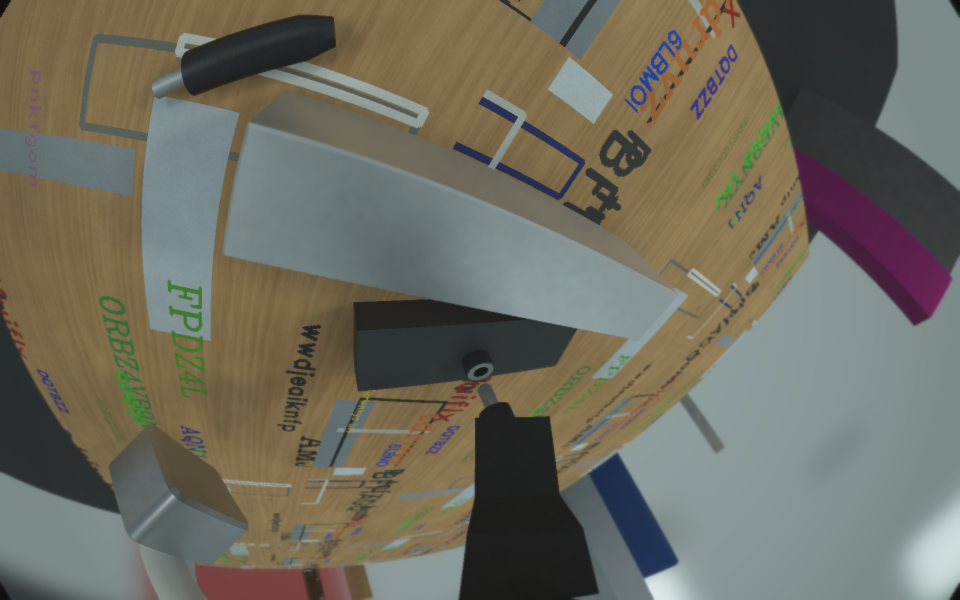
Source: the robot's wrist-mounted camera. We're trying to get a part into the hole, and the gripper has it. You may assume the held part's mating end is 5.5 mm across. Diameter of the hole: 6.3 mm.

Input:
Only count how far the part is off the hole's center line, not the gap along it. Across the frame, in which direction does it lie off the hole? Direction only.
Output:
left
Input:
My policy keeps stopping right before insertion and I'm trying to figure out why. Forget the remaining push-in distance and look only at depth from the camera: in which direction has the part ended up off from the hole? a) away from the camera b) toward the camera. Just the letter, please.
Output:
b
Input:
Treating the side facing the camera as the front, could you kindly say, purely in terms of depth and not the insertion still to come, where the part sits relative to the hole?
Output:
In front of it
